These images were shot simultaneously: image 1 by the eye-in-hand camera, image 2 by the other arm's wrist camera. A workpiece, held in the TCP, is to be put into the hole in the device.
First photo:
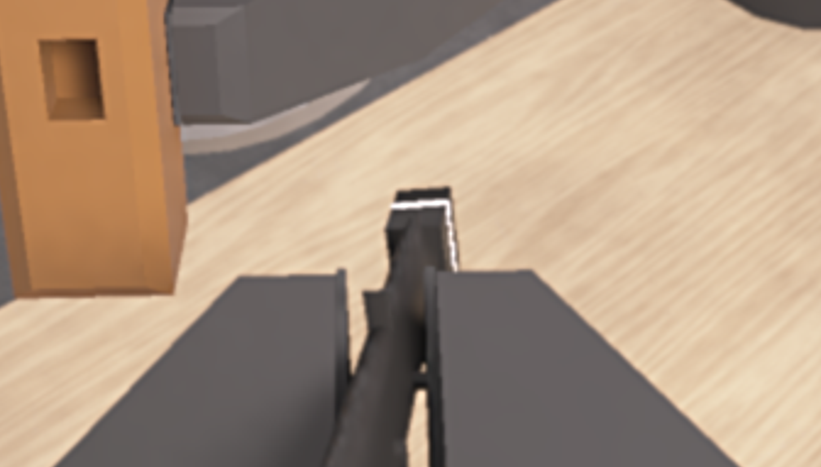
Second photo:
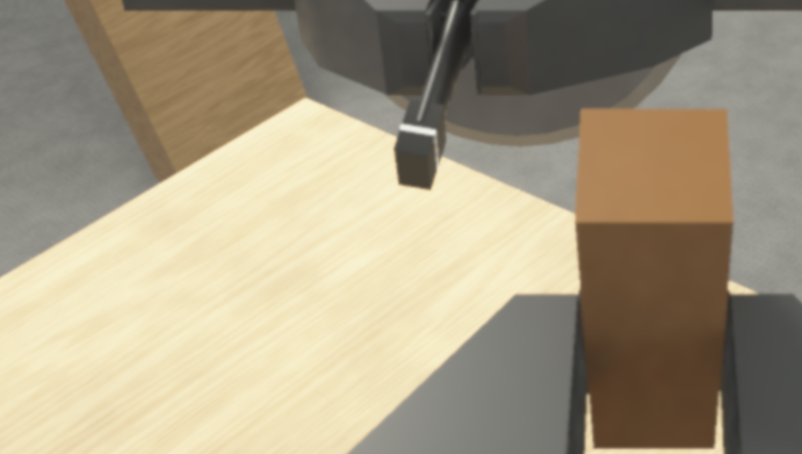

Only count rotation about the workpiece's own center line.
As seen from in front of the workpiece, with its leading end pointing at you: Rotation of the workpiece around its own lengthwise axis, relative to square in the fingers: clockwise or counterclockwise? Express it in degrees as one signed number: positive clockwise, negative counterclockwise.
6
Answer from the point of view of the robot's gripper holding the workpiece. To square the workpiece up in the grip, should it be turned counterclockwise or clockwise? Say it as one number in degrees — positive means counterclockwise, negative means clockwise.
-6
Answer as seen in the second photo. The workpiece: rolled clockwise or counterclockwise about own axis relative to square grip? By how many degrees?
6 deg clockwise
